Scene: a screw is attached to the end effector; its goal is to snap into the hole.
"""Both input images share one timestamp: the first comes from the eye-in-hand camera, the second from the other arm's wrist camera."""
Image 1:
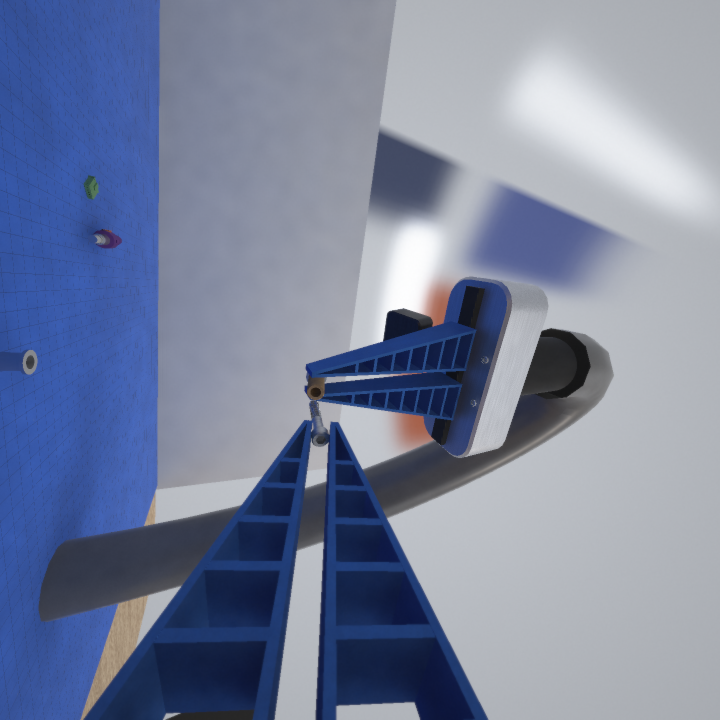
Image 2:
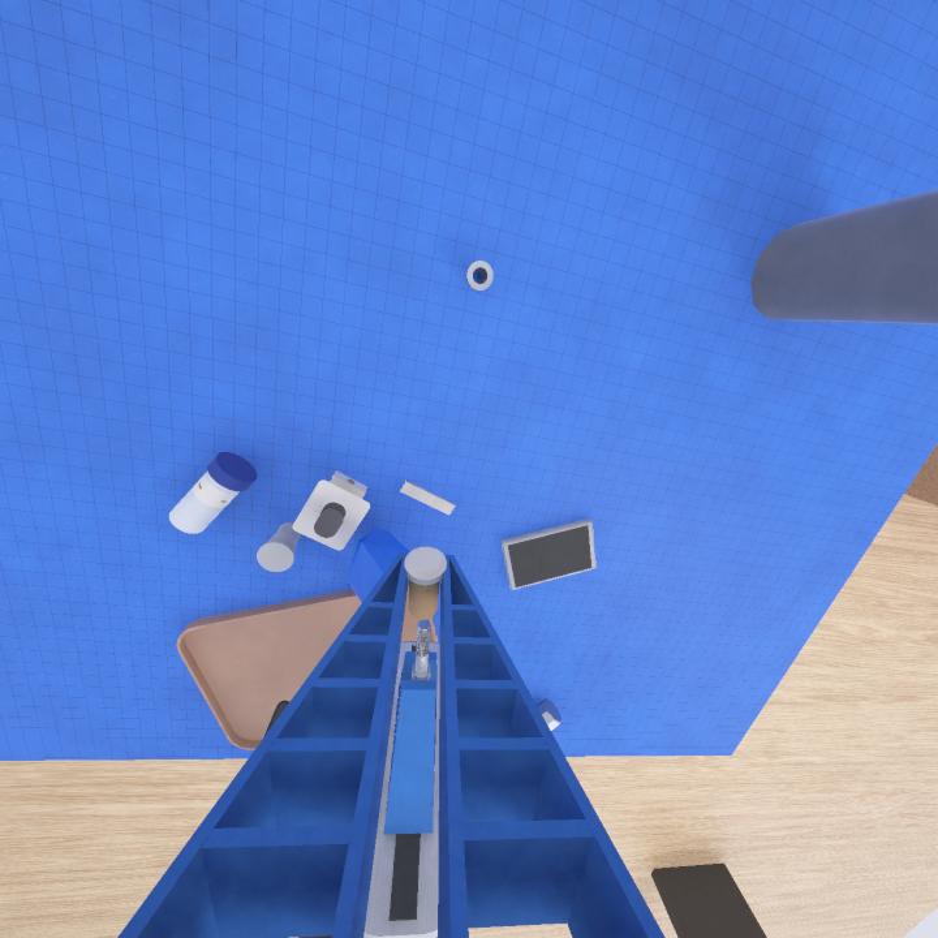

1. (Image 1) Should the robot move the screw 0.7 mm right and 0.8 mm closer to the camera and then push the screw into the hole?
No. Tilt the screw's rear end 7° left, pivoting on its tip. Then make that move, and push it straight in.
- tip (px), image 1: (313, 403)
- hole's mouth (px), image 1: (315, 392)
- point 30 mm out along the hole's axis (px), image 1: (314, 421)
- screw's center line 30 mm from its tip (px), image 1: (320, 437)
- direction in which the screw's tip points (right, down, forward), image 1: [-0.24, -0.35, 0.90]
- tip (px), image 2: (424, 624)
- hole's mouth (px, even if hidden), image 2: (422, 607)
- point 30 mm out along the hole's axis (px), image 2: (420, 650)
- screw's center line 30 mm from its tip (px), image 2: (421, 672)
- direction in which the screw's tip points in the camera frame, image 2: [0.10, -0.86, -0.50]
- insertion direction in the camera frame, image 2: [0.11, -0.79, -0.60]
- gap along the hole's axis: 11.9 mm
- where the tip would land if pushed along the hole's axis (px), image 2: (425, 605)
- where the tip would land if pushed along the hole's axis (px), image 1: (314, 393)
